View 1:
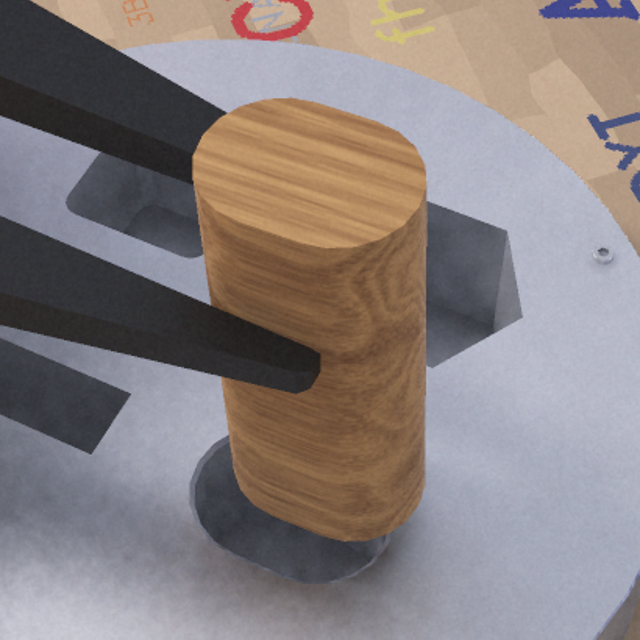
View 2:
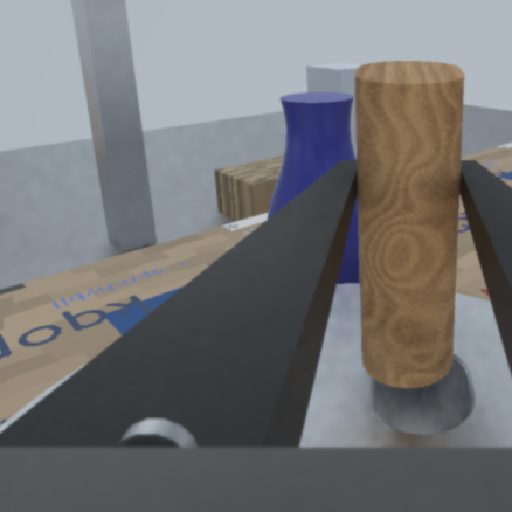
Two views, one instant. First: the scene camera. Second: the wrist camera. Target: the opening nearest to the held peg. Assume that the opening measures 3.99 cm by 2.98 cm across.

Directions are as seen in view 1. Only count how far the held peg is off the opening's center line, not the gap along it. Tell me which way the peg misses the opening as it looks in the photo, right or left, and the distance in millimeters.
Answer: Right, 7.1 millimeters

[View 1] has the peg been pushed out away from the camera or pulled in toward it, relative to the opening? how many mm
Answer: pushed out away from the camera, 1.6 mm

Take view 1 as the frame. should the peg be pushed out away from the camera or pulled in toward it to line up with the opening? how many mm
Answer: pulled in toward the camera, 1.6 mm

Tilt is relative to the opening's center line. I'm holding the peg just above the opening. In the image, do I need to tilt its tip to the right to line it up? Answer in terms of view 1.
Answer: No

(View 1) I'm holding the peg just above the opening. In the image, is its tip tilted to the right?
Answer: Yes

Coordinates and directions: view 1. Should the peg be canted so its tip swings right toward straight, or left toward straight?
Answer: Left
